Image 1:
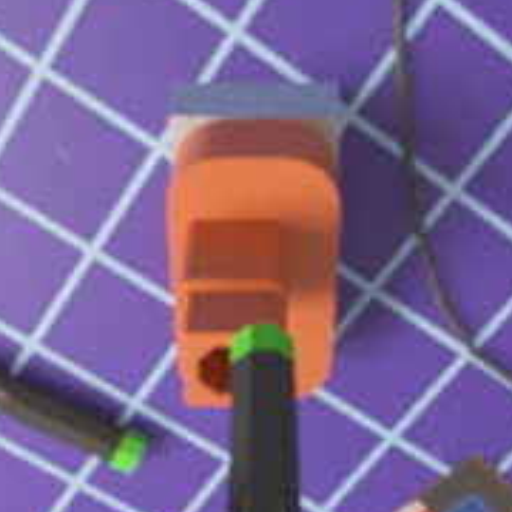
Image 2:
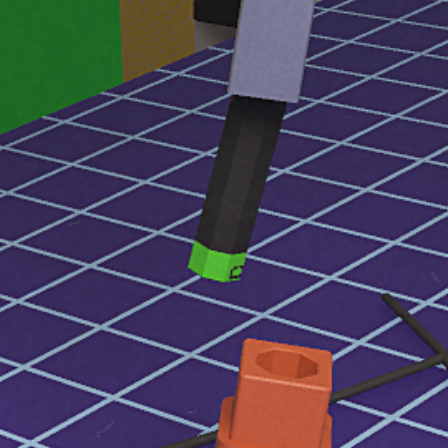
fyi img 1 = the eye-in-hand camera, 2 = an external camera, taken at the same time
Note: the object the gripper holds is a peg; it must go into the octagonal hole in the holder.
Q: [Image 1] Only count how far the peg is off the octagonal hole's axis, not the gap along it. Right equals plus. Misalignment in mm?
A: 5.4 mm
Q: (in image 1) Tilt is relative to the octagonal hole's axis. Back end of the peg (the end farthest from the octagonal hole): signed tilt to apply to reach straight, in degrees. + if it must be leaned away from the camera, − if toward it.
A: -5.2°
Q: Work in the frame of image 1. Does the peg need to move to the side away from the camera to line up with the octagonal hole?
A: Yes
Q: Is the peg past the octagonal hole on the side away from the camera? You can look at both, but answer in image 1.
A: No
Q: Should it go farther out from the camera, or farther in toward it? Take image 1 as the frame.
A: Farther out from the camera, 15.7 mm.
